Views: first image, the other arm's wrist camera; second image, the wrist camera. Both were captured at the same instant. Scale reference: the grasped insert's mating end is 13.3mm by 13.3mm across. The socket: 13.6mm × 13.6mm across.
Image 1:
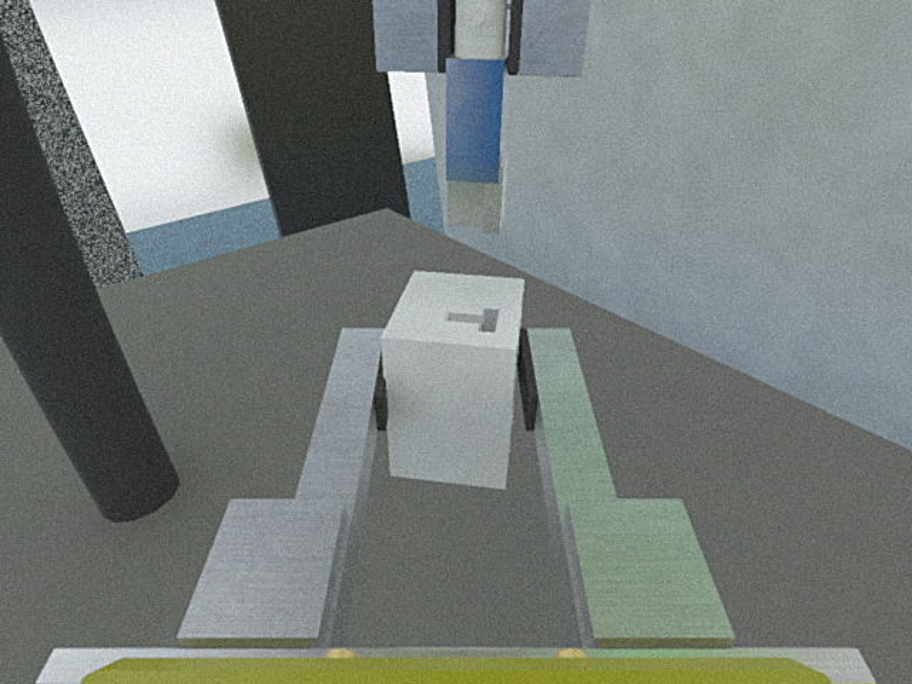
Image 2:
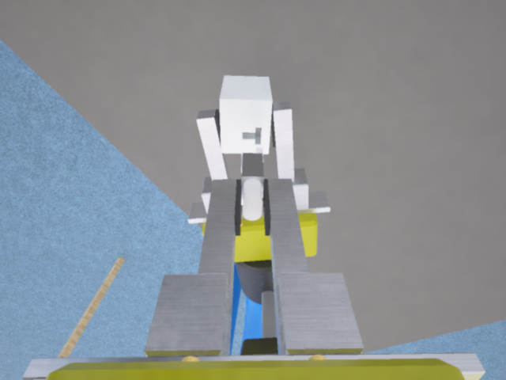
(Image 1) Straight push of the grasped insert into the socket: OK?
Yes. It's lined up and straight, so slide it straight in.
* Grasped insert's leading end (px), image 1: [475, 223]
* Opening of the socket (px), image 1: [472, 316]
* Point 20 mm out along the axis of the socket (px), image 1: [474, 248]
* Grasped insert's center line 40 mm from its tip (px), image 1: [481, 43]
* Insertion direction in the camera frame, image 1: [-0.01, 0.85, 0.53]
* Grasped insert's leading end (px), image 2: [251, 155]
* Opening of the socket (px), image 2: [251, 136]
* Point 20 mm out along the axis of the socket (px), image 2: [251, 150]
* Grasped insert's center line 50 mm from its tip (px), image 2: [252, 205]
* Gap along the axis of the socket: 26.8 mm
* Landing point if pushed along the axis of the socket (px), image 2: [251, 136]
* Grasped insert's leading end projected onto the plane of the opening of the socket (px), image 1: [472, 317]
